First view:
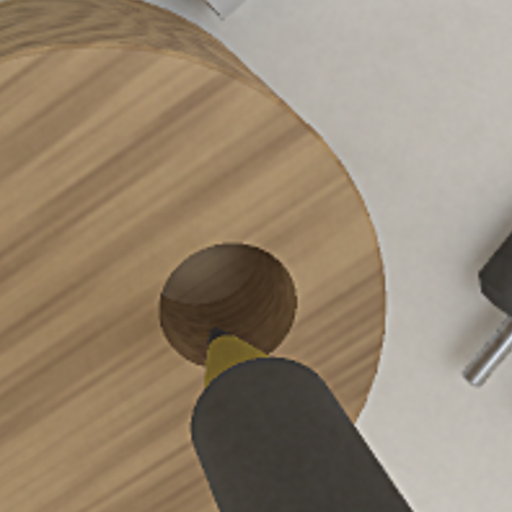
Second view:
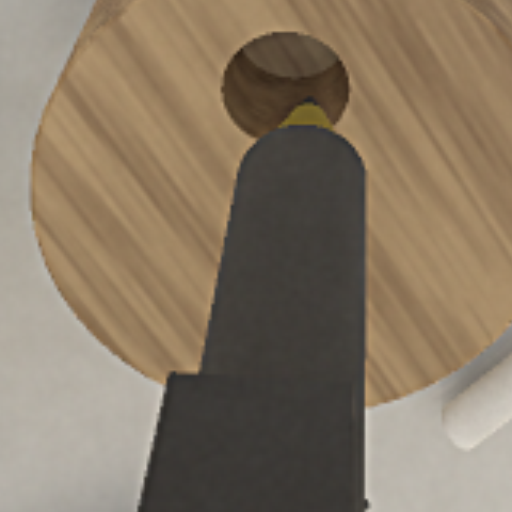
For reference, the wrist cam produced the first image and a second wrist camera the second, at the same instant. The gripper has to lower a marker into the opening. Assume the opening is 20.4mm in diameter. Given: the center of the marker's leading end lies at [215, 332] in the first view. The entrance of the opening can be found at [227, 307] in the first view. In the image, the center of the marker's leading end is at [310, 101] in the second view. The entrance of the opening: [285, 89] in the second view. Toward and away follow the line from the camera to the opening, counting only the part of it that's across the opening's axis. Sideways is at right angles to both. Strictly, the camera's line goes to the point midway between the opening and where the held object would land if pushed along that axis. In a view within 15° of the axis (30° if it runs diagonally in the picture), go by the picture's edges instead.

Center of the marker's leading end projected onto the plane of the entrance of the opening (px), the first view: [215, 332]
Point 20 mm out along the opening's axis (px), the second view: [277, 155]
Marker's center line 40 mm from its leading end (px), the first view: [298, 489]
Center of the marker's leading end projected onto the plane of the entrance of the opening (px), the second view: [310, 100]
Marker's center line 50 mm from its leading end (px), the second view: [291, 282]
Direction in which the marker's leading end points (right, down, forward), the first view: [-0.06, -0.31, 0.95]
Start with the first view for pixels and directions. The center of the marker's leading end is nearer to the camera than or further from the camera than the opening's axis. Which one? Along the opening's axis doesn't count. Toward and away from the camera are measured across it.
Further
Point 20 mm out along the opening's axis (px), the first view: [259, 372]
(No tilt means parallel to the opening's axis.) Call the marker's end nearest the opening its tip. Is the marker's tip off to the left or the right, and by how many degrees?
The left, 2°
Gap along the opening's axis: 0 mm
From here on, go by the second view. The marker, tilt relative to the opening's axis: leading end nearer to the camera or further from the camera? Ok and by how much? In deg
Further, 2°
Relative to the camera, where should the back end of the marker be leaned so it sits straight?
Away from the camera
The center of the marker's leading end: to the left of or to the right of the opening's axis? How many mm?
Right, 4 mm
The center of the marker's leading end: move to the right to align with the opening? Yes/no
No
